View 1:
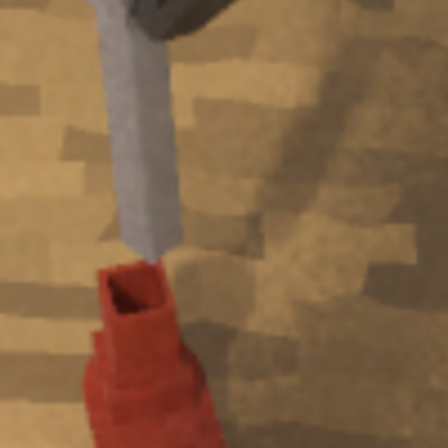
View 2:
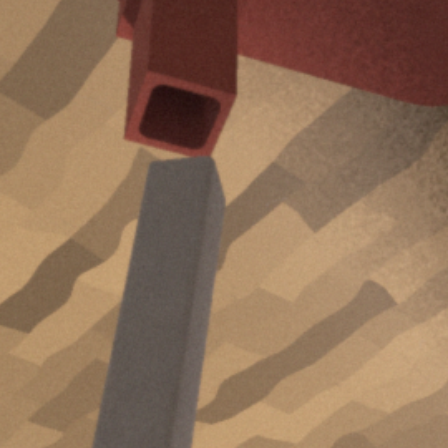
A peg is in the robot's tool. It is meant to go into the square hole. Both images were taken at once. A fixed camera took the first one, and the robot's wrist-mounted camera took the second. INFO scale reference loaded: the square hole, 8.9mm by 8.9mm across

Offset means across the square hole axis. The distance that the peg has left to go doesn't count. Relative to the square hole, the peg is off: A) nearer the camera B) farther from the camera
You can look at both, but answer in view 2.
A

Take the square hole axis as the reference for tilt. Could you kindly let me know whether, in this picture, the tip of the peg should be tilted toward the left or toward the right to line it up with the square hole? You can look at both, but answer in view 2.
The tip should be tilted toward the left.

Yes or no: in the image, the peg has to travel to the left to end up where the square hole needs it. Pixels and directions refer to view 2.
Yes

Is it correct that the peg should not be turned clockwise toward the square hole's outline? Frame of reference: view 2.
No

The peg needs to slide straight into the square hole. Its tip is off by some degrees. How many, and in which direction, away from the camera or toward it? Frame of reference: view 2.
1.6 degrees, away from the camera.

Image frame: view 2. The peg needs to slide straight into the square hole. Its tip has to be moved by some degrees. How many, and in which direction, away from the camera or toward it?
1.6 degrees, toward the camera.

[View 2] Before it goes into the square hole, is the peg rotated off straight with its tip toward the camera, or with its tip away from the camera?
It's rotated with its tip away from the camera.
